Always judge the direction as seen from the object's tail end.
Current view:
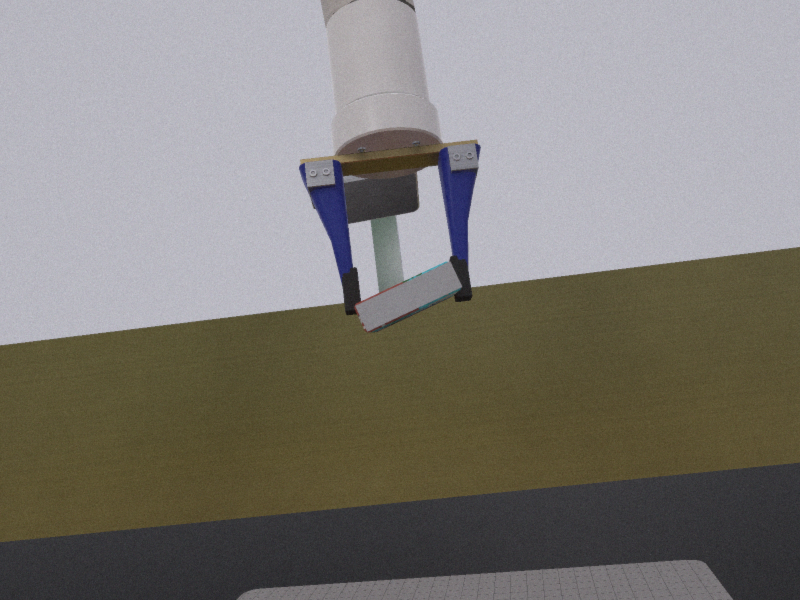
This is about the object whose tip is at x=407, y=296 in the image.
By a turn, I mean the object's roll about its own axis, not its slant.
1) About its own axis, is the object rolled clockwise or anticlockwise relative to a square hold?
clockwise
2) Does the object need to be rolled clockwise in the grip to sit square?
no
